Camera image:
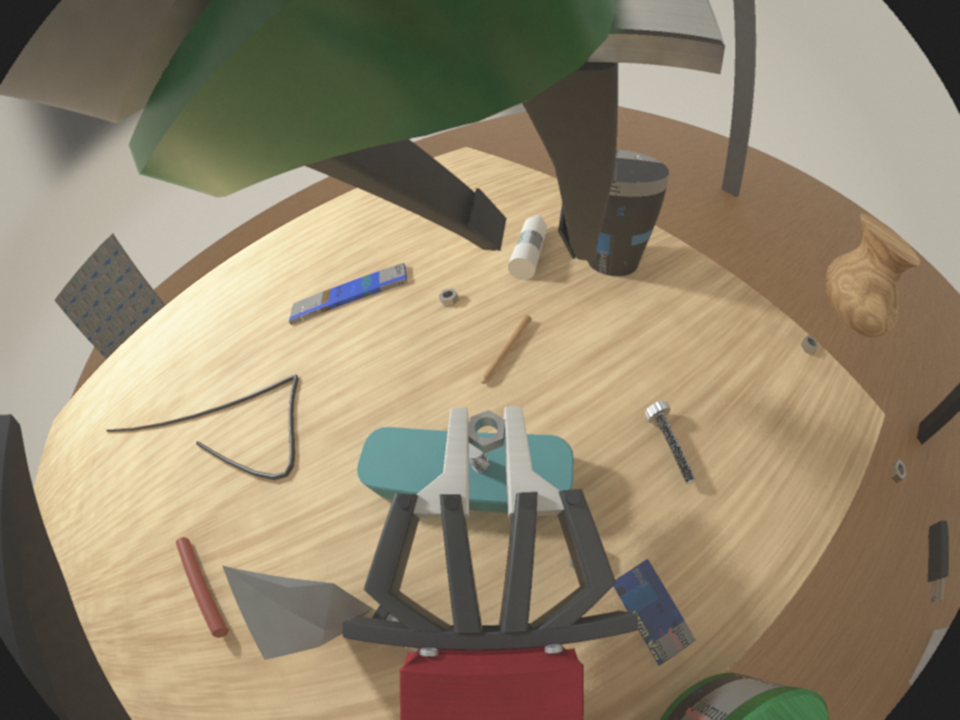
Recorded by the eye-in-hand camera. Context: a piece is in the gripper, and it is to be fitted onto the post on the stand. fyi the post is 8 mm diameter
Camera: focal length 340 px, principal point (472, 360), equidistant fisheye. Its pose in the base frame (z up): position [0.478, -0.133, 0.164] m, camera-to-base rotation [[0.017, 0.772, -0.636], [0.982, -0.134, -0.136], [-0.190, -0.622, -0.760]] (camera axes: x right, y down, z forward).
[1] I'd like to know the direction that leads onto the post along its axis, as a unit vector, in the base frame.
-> [0.00, 0.00, -1.00]
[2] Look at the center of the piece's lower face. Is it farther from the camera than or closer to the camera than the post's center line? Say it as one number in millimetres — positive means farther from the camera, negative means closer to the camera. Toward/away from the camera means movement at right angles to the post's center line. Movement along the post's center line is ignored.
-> -4
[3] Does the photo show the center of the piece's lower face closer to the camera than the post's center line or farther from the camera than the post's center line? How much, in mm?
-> Closer, 4 mm
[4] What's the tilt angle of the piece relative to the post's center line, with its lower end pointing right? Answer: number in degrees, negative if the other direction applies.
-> -5.0
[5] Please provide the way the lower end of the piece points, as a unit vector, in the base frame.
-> [0.00, -0.09, -1.00]
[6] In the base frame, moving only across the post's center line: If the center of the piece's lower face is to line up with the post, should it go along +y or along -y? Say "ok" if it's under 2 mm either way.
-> -y
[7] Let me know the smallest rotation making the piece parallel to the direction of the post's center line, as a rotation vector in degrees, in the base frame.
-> [5, 0, 0]
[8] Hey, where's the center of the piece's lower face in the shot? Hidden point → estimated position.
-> (487, 435)
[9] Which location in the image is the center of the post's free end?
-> (474, 450)
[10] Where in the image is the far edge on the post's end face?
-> (471, 442)
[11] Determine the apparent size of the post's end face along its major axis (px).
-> 19 px
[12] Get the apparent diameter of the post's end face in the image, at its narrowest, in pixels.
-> 16 px
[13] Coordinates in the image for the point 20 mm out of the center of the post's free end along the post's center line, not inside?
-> (463, 427)
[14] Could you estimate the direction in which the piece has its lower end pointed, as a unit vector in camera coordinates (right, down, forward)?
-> [0.10, 0.63, 0.77]
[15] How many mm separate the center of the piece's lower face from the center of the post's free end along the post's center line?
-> 14 mm
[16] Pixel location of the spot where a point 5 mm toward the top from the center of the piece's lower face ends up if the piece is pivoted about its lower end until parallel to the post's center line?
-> (485, 429)
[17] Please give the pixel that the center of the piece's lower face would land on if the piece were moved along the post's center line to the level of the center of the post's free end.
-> (492, 450)
